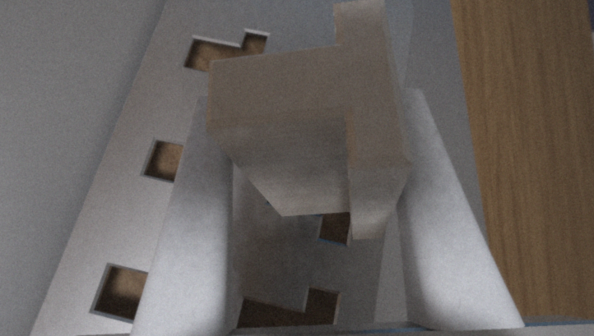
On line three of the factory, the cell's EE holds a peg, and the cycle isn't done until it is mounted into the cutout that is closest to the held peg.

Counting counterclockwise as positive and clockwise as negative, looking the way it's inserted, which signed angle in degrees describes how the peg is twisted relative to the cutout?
15°

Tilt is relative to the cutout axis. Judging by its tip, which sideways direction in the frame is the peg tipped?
Right

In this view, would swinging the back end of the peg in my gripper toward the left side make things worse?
Yes

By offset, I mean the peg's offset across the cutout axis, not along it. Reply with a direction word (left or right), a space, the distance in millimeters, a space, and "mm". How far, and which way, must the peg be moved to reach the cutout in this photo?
left 3.5 mm

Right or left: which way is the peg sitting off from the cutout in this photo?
right

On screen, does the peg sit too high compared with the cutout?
No

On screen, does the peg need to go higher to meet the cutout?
Yes

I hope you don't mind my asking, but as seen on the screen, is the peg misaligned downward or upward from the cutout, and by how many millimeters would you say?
Downward, 4.8 mm

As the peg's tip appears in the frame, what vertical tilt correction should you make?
Tip tilted up

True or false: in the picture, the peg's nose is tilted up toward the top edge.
False

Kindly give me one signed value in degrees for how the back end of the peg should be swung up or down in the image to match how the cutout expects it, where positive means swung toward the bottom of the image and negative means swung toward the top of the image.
+3°
